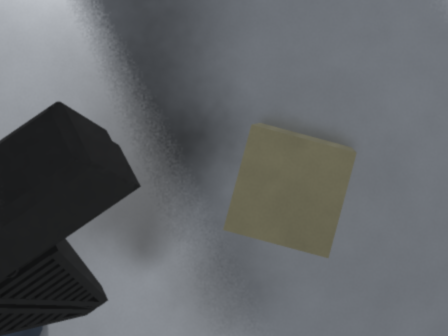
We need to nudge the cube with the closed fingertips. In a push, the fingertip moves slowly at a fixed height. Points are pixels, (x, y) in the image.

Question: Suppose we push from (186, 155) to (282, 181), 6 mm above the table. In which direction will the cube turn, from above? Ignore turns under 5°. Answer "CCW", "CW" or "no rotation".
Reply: no rotation
